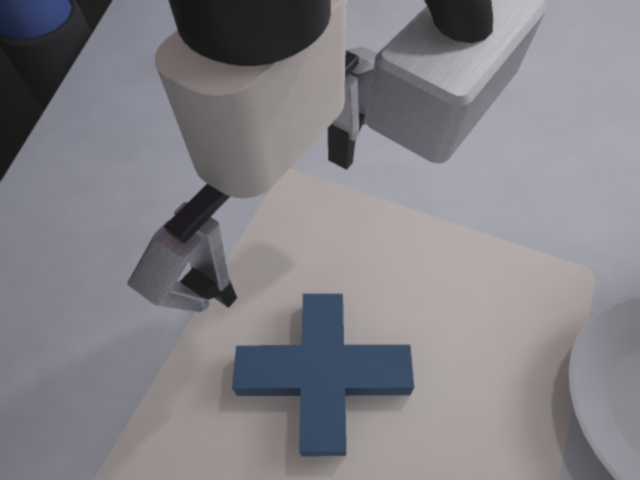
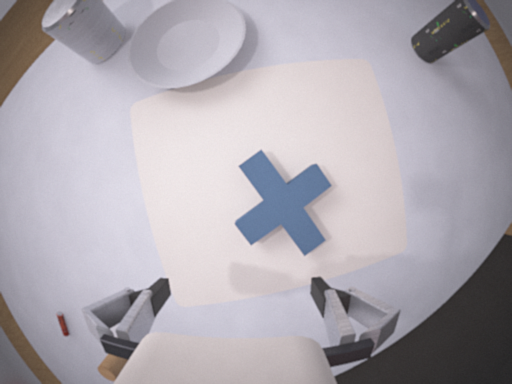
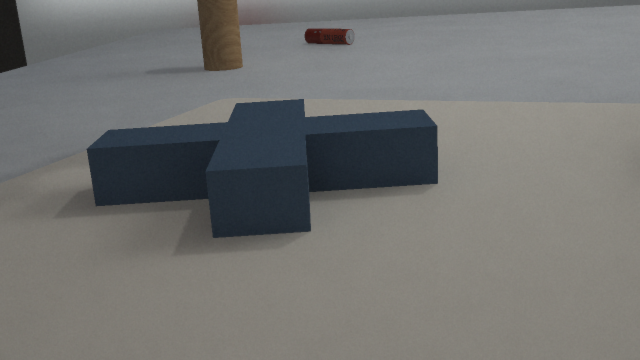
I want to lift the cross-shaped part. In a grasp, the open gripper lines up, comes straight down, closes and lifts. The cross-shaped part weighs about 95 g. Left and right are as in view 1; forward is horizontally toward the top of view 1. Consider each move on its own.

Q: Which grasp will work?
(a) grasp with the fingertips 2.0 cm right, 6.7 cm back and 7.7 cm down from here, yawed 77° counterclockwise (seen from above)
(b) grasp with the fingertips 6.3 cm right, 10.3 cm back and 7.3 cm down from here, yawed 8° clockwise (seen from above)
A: (a)
